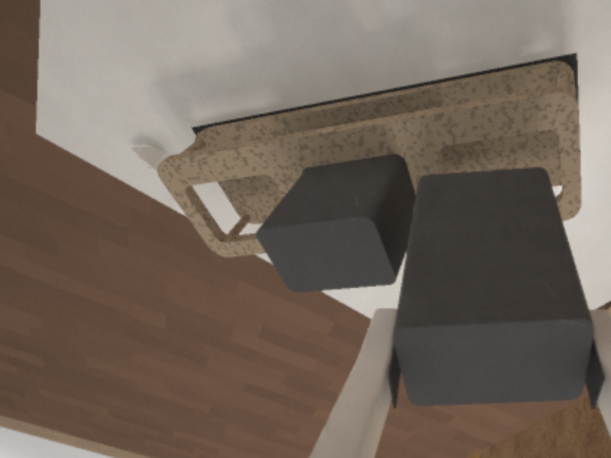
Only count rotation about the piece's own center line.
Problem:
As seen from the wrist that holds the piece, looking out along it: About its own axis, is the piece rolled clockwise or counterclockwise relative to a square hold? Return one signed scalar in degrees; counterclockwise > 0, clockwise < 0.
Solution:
4
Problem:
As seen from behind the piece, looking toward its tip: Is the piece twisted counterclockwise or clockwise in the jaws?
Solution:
counterclockwise
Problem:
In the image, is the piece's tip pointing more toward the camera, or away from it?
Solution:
away
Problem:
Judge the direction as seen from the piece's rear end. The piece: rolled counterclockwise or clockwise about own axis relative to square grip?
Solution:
counterclockwise
